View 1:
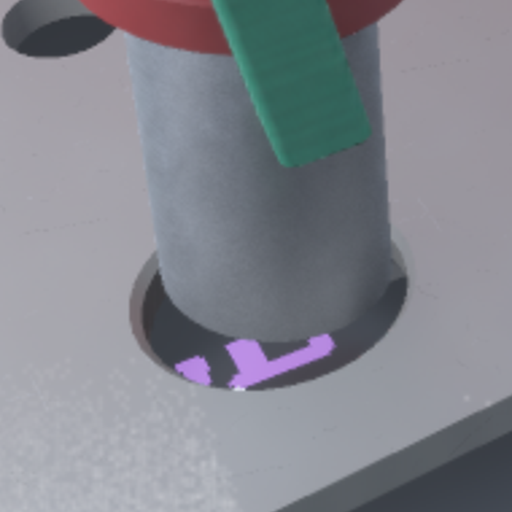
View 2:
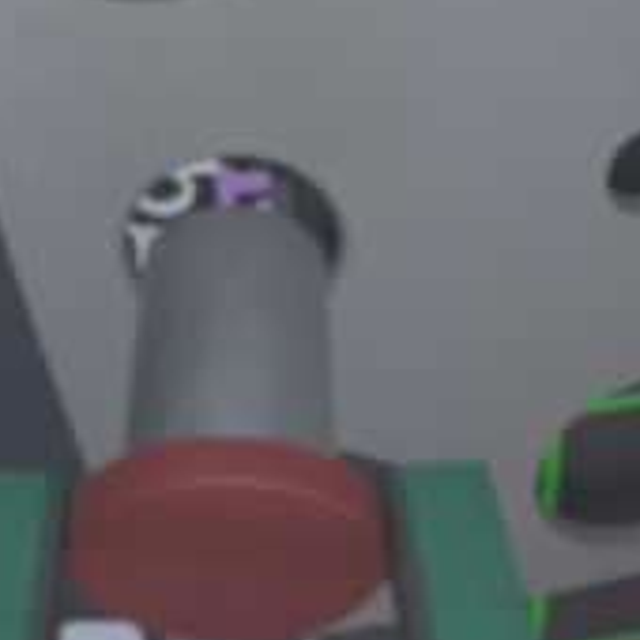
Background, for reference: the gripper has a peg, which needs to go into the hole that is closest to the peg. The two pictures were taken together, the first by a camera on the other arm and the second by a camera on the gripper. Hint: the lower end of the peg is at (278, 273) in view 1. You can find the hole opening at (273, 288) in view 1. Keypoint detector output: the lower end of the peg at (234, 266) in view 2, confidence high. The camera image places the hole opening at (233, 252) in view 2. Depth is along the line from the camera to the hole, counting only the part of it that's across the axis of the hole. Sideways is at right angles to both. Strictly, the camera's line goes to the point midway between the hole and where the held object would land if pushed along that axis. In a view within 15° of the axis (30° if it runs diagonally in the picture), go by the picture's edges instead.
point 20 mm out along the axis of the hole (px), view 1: (234, 168)
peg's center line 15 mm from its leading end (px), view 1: (268, 181)
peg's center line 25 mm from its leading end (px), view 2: (231, 388)
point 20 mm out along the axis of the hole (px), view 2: (235, 332)
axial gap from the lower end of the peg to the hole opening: 2.1 mm
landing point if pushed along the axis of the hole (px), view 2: (233, 259)
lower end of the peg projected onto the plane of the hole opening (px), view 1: (282, 285)
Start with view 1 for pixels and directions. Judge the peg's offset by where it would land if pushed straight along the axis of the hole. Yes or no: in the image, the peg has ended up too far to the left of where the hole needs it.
No
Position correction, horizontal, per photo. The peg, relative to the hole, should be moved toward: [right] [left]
Left
